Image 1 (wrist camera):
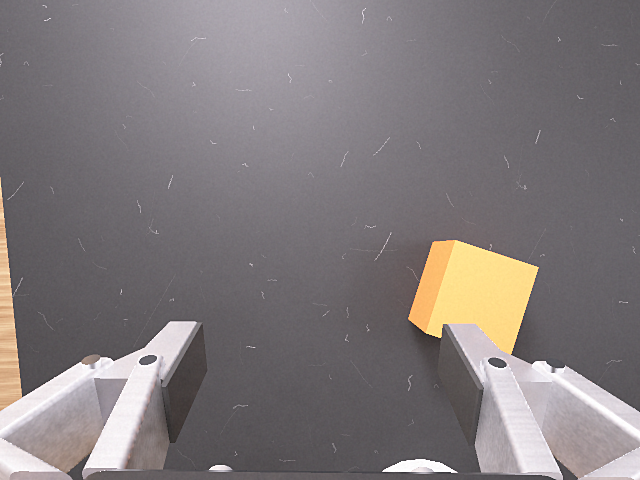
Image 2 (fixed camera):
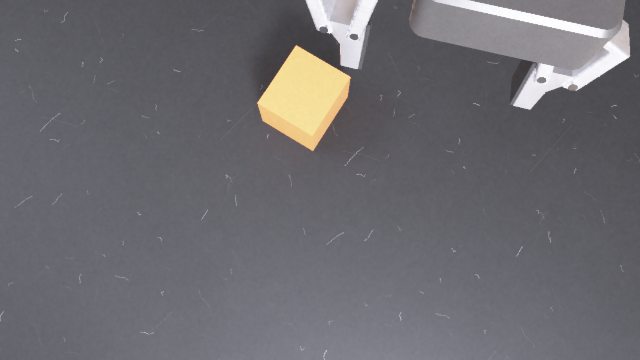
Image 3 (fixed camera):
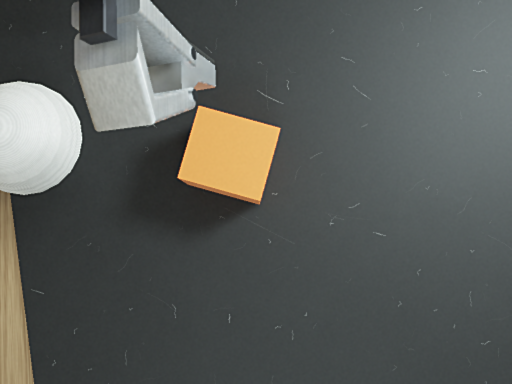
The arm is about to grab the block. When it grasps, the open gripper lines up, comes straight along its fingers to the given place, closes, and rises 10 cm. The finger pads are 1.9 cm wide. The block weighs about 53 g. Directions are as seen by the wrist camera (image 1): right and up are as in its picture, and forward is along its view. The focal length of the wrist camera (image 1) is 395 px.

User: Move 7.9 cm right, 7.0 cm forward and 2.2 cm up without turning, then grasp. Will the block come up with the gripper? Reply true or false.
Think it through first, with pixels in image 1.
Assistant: Open fingertips: [399, 265] and [553, 266]
Their height above the table: 0.7 cm
Way in: clear.
The fingers overlap it by 3.3 cm from their tips.
Width at the pads: 4.4 cm
Once gripped, the pads press on it head-on.
Weight: about 53 g
Center of mass: [467, 295]
The pads can hold that.
Answer: true

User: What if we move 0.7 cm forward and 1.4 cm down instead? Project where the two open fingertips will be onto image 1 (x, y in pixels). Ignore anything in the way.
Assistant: [211, 381] and [433, 383]
